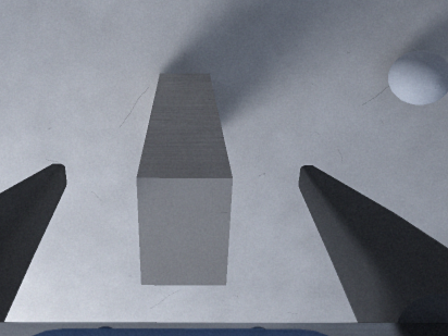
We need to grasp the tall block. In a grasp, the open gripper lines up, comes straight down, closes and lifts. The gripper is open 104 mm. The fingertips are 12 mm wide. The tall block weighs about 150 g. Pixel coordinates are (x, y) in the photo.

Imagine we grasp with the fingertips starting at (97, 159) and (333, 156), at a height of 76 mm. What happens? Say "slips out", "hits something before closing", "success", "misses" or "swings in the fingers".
success
